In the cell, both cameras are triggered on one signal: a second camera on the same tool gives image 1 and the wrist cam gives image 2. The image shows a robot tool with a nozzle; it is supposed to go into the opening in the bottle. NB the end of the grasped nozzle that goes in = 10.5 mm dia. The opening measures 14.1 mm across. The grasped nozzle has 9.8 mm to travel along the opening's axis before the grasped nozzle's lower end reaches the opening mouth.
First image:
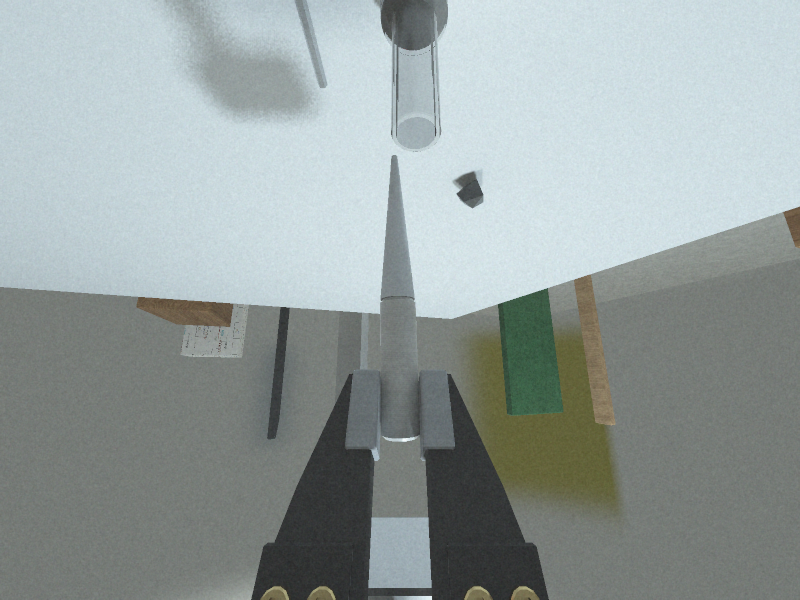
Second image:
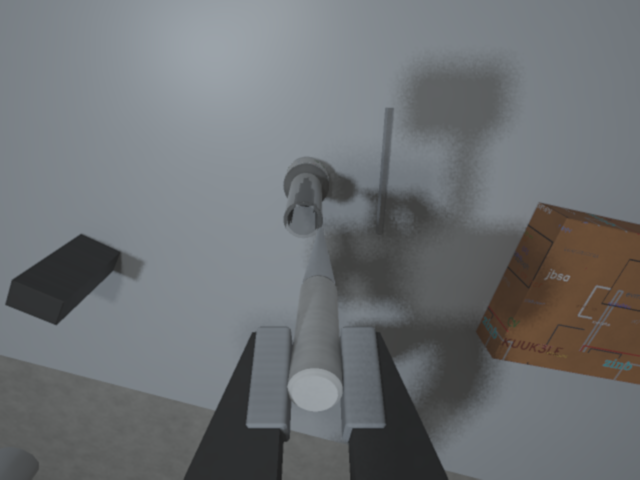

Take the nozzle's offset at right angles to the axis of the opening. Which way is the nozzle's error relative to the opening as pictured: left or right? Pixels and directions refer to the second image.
Right
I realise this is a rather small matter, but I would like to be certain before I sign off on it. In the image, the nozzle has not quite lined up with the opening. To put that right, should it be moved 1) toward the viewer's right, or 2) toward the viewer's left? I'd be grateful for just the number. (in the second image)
2
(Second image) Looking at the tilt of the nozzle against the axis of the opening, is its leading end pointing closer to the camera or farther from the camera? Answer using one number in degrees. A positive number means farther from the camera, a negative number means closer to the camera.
2
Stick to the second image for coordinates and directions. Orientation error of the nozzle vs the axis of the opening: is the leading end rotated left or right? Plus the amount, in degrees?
1 degree right
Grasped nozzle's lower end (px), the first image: [394, 157]
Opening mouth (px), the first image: [416, 134]
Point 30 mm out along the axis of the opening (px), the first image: [417, 210]
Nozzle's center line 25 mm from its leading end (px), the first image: [395, 224]
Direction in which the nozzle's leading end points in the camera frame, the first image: [-0.02, -0.98, 0.21]
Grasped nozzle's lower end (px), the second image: [320, 229]
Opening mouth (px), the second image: [303, 220]
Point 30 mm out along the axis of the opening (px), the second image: [300, 249]
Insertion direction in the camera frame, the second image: [0.00, -0.41, 0.91]
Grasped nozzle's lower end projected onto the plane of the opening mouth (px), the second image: [320, 221]
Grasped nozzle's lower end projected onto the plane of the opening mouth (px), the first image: [394, 133]
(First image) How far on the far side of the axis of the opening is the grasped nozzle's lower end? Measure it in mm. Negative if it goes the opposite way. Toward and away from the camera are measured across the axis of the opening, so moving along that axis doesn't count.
-0.6
